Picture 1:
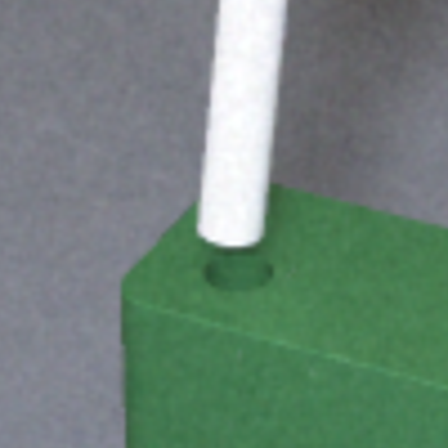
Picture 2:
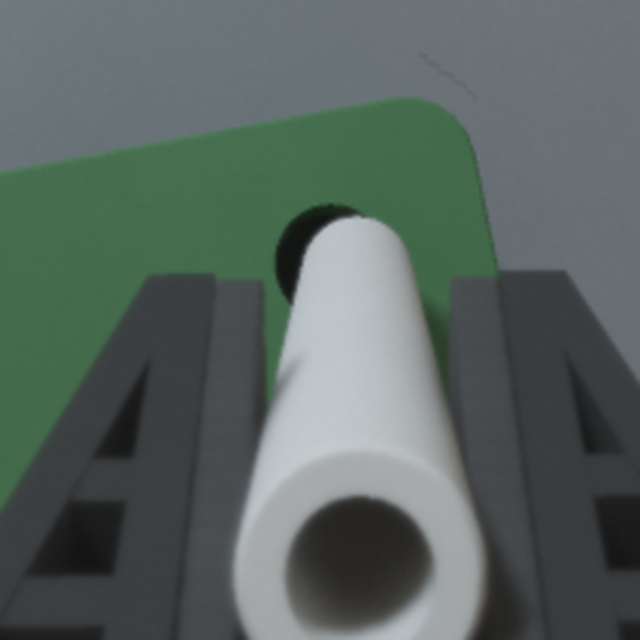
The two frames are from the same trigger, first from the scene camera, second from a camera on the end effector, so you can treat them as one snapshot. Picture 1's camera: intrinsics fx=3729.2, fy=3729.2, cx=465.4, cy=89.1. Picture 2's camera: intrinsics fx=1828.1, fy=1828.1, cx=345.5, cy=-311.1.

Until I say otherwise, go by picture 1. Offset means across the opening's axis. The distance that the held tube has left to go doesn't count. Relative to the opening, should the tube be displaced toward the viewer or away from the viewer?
Toward the viewer
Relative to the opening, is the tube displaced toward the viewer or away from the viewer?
Away from the viewer
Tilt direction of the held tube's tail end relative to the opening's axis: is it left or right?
Right
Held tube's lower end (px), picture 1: [230, 230]
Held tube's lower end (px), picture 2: [357, 274]
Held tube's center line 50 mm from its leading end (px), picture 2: [358, 387]
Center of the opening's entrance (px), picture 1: [238, 272]
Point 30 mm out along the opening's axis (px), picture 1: [235, 81]
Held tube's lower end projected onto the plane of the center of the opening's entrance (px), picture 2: [355, 274]
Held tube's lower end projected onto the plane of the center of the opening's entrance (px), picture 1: [231, 264]
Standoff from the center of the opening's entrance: 5.6 mm
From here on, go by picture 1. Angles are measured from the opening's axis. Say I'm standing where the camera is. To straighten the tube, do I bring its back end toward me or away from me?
Toward
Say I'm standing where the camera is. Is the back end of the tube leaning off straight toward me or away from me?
Away
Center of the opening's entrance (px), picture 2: [330, 262]
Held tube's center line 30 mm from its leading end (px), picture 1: [250, 29]
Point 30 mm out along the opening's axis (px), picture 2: [338, 254]
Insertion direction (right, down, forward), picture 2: [-0.03, 0.32, 0.95]
